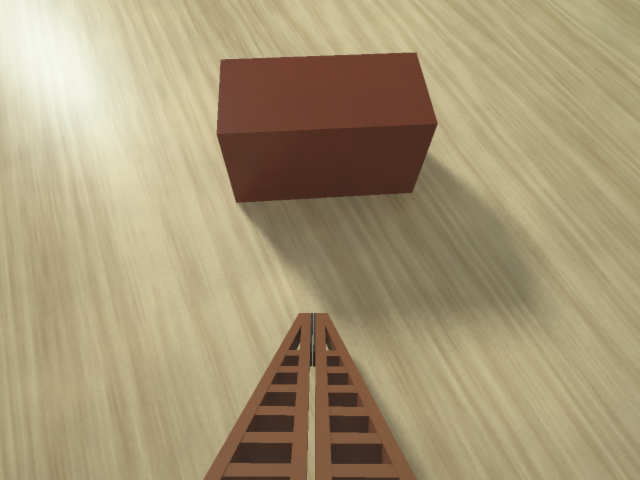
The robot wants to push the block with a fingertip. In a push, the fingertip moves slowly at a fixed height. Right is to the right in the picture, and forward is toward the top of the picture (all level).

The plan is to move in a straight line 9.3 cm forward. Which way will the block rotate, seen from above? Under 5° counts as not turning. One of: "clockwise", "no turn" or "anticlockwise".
clockwise
